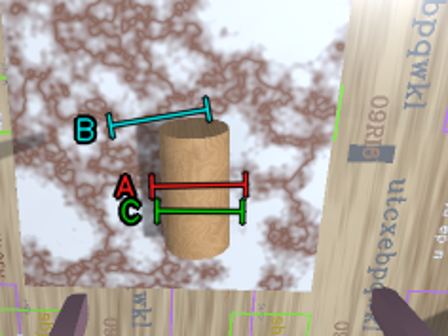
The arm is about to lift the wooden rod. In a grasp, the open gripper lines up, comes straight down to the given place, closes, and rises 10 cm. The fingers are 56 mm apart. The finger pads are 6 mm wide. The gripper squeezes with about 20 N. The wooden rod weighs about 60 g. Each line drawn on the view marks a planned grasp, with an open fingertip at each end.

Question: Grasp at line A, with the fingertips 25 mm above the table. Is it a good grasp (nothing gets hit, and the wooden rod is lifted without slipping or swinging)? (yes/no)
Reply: yes
